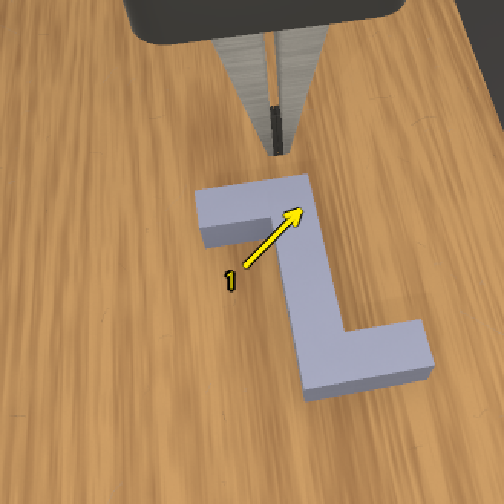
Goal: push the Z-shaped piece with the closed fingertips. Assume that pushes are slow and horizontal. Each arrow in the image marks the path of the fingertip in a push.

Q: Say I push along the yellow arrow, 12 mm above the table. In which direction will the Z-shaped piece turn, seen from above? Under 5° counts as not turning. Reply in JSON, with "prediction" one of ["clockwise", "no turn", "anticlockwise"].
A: {"prediction": "clockwise"}
